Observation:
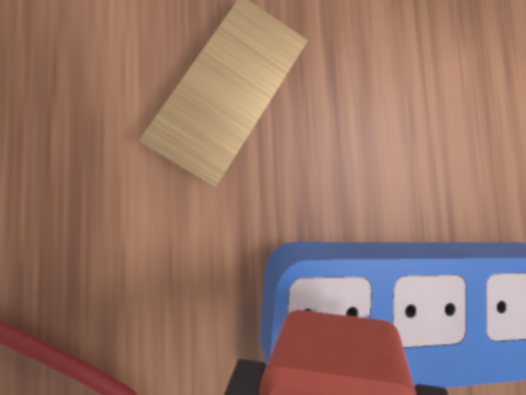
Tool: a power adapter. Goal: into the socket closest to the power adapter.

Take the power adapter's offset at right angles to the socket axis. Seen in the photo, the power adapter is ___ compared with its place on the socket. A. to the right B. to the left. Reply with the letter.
A
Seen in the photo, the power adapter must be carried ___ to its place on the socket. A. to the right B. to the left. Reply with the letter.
B
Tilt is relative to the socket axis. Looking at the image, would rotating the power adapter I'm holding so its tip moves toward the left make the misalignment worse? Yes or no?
No
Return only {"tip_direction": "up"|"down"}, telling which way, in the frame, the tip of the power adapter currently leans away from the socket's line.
{"tip_direction": "down"}
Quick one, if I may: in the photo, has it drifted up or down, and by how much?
Up, 3.5 mm
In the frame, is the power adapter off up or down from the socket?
up
